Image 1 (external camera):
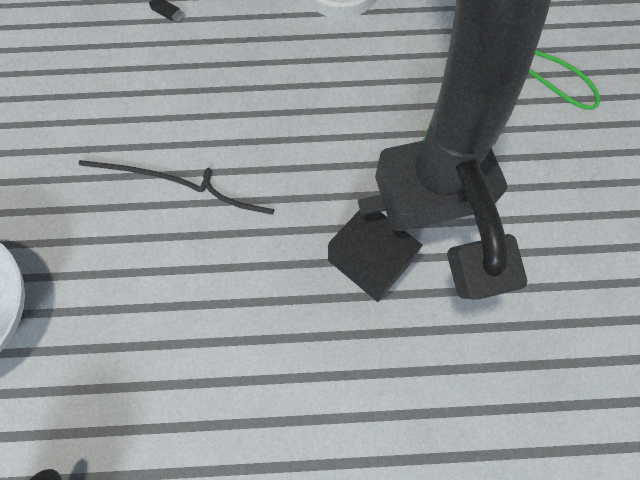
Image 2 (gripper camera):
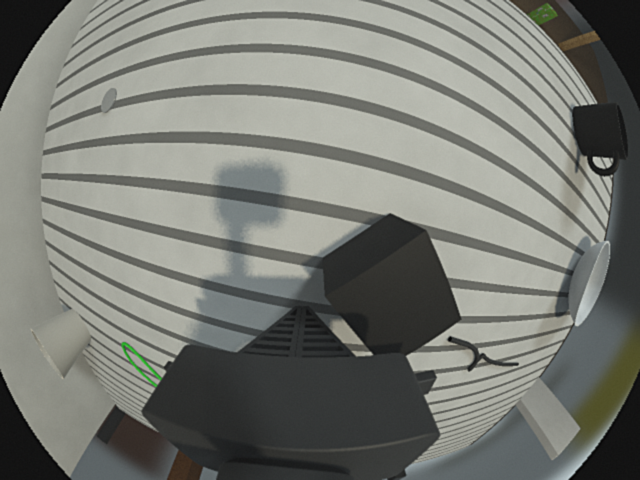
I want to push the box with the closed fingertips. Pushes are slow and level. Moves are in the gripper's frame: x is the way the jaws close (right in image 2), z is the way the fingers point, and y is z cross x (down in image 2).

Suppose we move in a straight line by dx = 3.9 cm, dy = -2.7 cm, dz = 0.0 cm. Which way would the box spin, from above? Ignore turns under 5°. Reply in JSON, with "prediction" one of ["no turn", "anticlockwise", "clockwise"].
{"prediction": "clockwise"}
